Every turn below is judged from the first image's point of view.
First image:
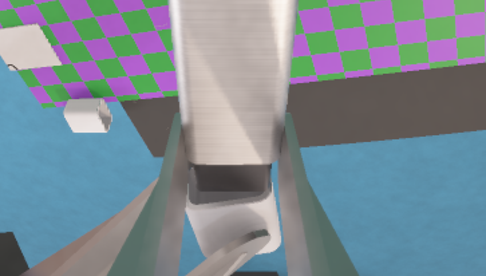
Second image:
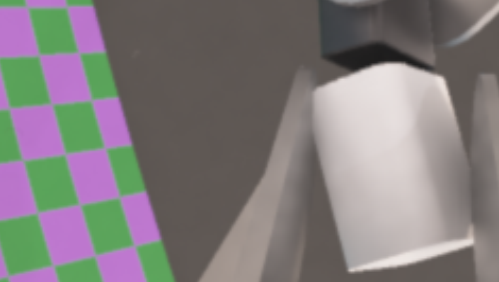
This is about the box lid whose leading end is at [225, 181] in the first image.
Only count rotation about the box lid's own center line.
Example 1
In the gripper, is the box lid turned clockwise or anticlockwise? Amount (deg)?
26° clockwise
